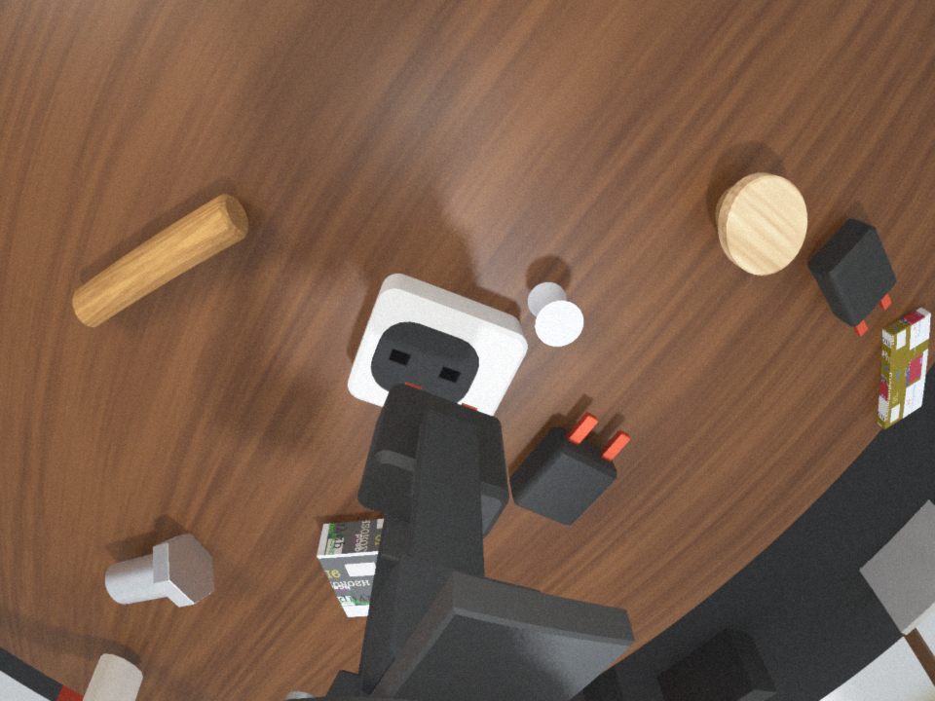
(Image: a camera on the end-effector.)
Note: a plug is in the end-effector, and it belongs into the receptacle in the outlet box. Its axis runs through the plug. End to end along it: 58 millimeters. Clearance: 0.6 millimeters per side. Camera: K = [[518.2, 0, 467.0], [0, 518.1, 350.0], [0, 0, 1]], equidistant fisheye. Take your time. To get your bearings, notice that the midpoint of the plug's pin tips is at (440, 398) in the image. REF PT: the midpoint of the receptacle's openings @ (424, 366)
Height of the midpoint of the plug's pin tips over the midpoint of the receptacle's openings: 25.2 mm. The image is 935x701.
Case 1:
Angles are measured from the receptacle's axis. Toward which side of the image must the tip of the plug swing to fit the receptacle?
Left
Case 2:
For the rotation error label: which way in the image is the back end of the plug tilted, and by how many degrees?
Left, 2.8°
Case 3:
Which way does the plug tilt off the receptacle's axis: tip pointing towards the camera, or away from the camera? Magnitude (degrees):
1.8° away
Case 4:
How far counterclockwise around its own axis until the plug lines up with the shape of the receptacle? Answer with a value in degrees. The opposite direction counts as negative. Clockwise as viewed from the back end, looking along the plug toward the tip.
0.0
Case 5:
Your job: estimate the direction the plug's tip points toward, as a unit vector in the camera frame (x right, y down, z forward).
[-0.01, -0.41, 0.91]
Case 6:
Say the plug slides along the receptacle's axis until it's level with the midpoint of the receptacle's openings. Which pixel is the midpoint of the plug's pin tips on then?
(439, 366)
